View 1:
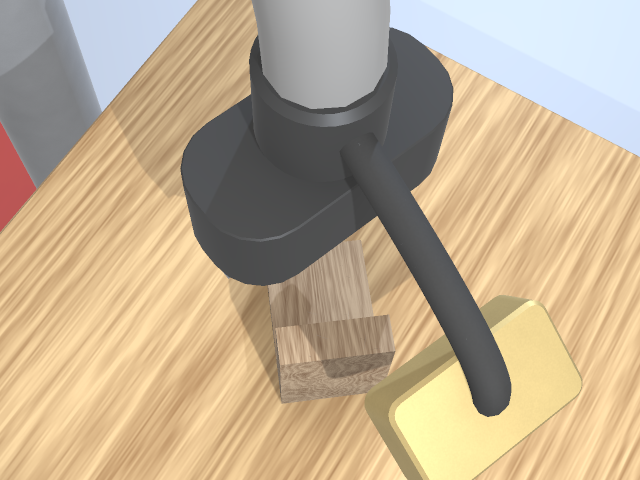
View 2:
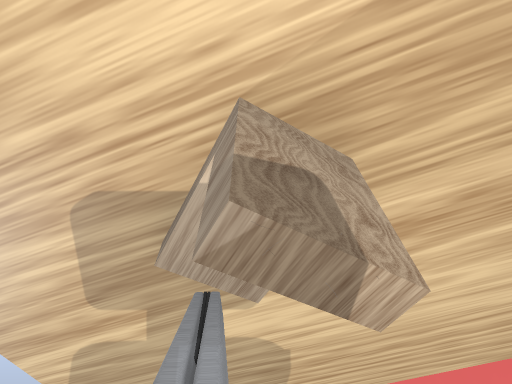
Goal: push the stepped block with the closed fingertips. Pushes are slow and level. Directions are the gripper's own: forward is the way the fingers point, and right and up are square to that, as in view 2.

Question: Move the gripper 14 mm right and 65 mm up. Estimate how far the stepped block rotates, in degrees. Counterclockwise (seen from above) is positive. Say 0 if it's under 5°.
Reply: -28

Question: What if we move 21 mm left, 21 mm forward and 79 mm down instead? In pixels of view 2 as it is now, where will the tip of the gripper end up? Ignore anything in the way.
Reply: (192, 365)

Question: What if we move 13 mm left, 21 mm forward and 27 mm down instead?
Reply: (192, 305)
